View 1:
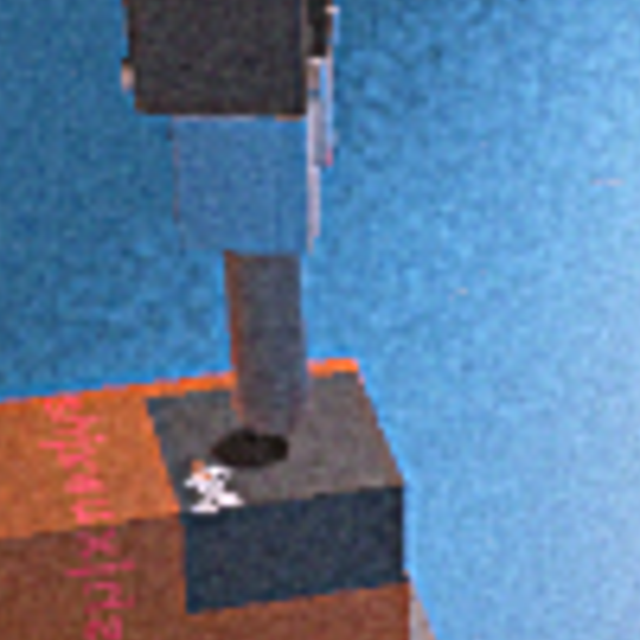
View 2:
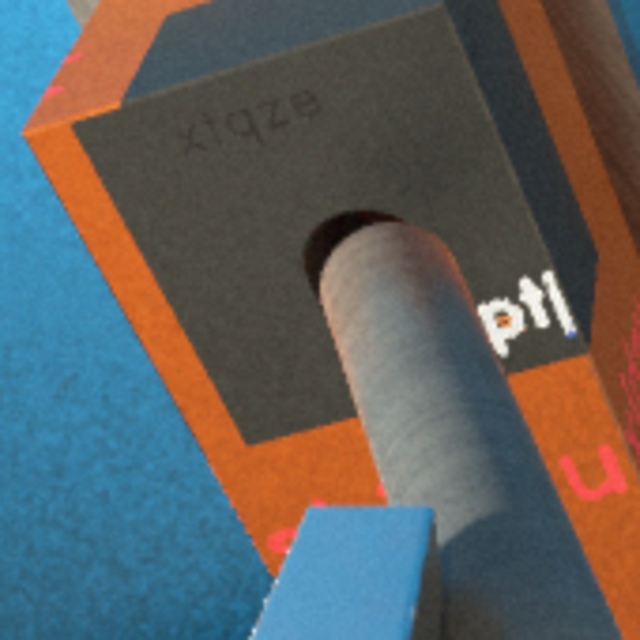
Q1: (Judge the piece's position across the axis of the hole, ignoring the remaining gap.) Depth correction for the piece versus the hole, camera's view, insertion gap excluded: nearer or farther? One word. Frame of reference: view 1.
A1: farther

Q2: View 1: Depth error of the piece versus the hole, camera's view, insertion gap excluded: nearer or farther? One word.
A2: nearer

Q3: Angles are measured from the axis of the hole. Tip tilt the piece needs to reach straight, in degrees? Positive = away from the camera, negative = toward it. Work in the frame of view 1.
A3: -17.5°

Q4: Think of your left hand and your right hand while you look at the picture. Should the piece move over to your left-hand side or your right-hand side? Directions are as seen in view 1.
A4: It should move over to the left-hand side.
